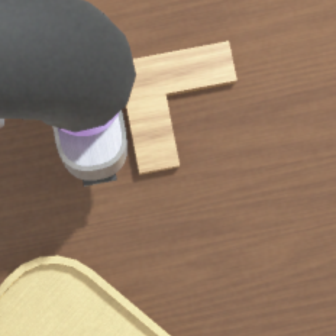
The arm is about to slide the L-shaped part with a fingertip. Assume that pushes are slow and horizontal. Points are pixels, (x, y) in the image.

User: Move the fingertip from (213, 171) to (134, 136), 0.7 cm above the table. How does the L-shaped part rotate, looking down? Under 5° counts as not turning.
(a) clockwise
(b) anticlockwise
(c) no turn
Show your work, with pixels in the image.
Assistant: In the image, it goes mostly left.
The center of mass is at (167, 96).
The push's line passes below the center of mass.
Pushing left, below the center of mass, turns it clockwise.
Answer: a
